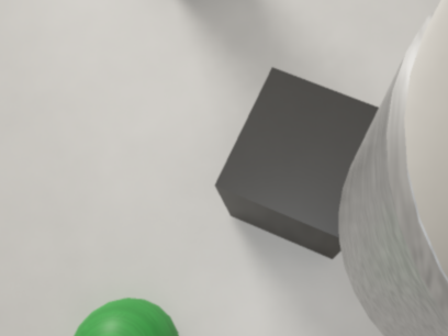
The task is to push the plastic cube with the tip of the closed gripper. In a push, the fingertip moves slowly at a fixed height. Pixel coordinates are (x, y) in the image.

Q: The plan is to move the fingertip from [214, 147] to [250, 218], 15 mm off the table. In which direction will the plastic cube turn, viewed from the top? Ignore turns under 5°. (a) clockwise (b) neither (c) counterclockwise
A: c
